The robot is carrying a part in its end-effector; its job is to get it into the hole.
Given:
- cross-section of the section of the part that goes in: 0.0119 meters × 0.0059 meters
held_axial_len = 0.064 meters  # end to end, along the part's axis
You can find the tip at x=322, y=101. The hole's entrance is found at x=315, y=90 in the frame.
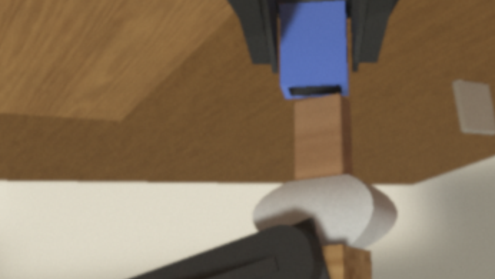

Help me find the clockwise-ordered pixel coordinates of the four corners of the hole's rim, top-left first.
x=287, y=87, x=341, y=84, x=342, y=93, x=290, y=96

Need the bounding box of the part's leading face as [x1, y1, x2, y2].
[294, 93, 350, 109]

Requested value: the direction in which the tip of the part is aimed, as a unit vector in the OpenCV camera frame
[-0.02, -0.98, 0.20]

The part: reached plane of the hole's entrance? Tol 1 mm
no

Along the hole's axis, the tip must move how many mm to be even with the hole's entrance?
2.7 mm

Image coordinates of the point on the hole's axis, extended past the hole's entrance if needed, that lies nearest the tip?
x=315, y=101

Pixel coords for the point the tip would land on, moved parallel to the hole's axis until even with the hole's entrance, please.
x=322, y=90

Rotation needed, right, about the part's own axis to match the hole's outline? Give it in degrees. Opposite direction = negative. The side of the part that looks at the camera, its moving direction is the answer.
23

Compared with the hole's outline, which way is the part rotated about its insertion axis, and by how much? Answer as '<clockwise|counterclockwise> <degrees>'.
counterclockwise 23

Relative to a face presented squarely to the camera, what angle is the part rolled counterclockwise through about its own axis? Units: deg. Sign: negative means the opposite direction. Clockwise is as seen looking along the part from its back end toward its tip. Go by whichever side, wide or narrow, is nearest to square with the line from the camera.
27

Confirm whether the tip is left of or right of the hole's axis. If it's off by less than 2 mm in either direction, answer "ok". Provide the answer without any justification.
ok

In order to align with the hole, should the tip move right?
no

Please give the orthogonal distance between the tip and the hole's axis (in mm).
1.5
